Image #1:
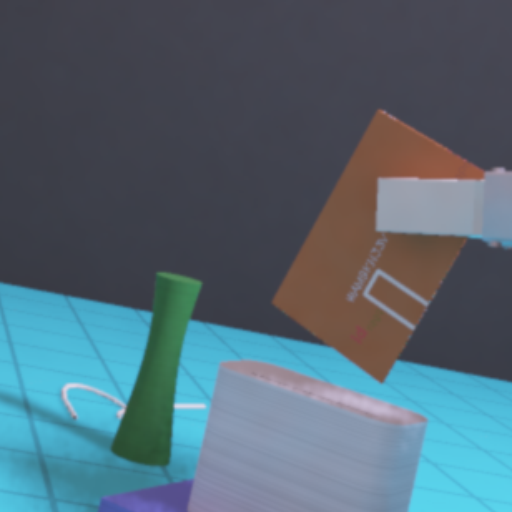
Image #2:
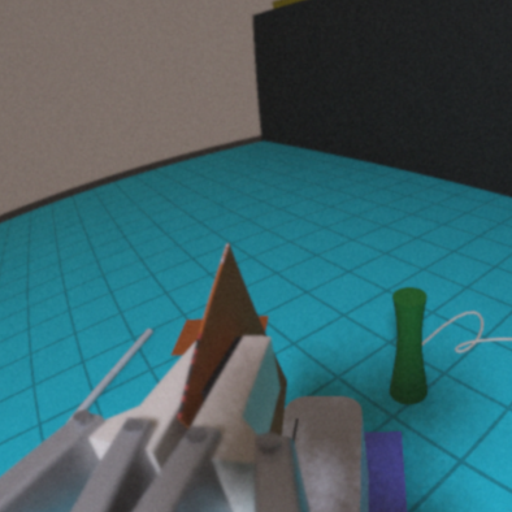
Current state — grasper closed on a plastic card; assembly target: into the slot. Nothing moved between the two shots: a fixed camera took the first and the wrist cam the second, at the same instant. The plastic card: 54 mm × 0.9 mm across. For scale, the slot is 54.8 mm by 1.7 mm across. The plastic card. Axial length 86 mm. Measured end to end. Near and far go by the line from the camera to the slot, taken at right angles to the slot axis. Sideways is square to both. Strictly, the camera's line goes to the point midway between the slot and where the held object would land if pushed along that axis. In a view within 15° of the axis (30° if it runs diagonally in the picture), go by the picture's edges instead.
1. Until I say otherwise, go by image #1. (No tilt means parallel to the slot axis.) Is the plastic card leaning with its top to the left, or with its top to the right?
Top to the right
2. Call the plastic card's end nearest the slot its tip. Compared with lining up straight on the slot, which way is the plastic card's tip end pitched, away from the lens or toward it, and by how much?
Away from the lens, 8°
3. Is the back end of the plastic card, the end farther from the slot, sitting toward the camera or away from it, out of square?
Toward the camera
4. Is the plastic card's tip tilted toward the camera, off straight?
No.
